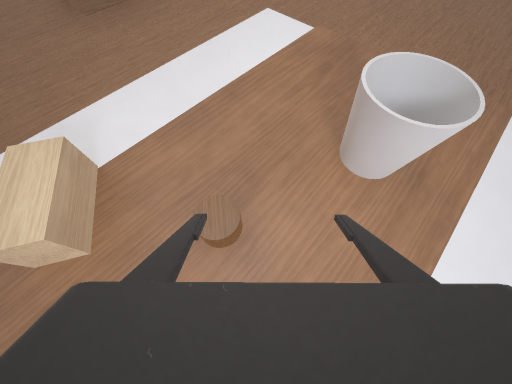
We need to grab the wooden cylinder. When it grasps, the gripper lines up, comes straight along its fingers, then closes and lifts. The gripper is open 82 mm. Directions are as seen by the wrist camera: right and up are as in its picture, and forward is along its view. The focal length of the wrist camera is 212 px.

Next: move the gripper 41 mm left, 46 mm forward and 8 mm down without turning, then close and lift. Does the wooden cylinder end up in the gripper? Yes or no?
Yes
